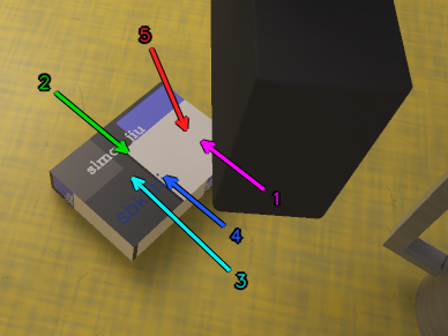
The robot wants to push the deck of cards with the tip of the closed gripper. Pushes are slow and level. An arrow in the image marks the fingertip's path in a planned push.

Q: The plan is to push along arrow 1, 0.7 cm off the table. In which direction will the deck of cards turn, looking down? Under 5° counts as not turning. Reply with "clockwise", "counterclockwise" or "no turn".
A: counterclockwise
